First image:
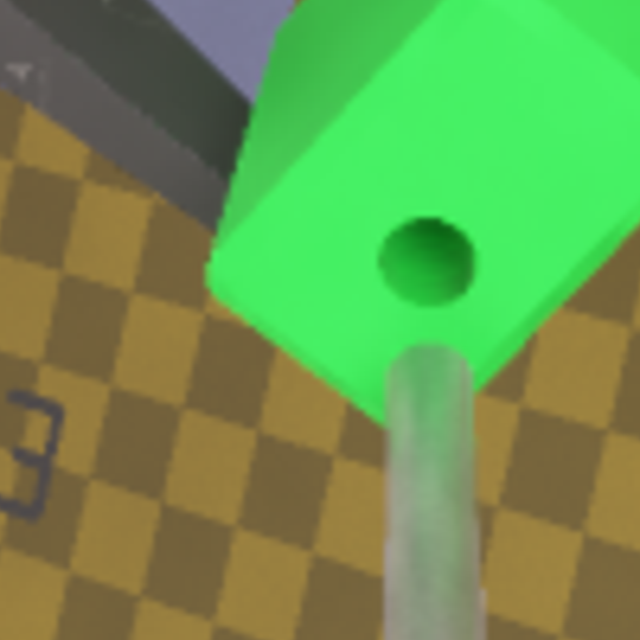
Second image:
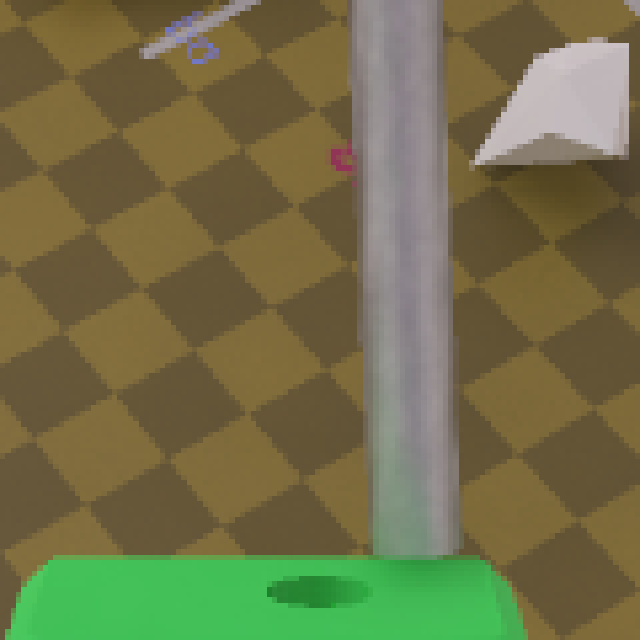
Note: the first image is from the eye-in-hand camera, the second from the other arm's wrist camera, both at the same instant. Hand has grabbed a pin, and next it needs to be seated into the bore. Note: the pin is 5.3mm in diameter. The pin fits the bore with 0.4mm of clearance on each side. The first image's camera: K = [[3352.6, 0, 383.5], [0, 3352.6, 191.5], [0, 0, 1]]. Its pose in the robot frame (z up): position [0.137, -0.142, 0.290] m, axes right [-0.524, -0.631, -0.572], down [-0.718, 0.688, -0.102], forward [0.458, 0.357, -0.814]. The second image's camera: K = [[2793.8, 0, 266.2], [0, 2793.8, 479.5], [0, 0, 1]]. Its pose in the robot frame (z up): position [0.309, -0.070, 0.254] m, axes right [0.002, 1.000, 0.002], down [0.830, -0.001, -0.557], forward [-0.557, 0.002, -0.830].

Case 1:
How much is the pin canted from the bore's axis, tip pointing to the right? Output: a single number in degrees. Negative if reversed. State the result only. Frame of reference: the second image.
+3
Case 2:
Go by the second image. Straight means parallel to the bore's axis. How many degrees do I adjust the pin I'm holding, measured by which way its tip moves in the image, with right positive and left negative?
-3°
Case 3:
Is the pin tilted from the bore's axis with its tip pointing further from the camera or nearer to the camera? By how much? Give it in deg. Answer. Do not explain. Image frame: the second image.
Nearer, 3°
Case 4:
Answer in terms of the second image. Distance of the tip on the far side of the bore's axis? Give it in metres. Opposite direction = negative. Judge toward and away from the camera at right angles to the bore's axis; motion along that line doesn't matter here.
+0.0051
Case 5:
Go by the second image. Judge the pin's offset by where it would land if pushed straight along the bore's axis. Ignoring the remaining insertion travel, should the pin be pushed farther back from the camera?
No.
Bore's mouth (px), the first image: (428, 262)
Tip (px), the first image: (429, 379)
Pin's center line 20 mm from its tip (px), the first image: (432, 539)
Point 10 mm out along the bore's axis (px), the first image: (417, 334)
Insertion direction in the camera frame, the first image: [0.08, -0.40, 0.91]
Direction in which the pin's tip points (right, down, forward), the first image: [0.01, -0.40, 0.92]
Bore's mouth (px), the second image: (319, 591)
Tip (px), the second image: (415, 548)
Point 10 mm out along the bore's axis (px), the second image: (320, 417)
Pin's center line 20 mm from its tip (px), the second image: (402, 201)
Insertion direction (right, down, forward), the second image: [0.00, 0.97, 0.25]
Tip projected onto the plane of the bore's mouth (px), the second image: (415, 567)
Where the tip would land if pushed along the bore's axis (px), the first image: (431, 371)
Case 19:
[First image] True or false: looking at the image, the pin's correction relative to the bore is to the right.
False
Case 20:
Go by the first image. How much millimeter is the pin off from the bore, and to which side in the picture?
1.1 mm to the right
